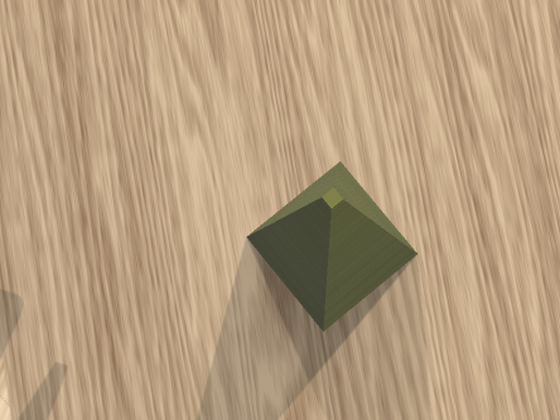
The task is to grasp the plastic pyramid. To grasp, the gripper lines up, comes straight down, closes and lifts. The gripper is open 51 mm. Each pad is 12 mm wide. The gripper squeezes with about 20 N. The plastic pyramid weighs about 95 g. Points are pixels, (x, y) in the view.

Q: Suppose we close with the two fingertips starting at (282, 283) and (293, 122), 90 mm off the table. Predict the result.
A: It slips out as the fingers close.
